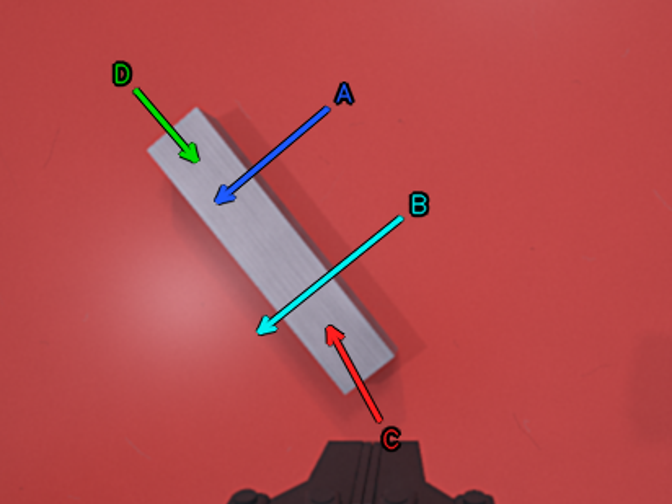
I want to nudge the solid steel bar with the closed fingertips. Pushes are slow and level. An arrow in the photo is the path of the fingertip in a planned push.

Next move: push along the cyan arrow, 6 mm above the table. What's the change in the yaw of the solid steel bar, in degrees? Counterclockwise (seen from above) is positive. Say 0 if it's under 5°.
-56
